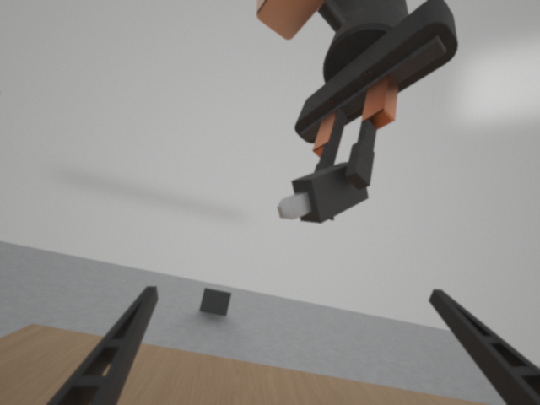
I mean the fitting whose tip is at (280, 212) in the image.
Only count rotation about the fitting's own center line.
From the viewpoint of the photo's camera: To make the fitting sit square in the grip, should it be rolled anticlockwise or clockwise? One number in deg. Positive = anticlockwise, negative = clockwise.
15
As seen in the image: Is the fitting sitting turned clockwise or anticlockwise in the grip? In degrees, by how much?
clockwise, 15°
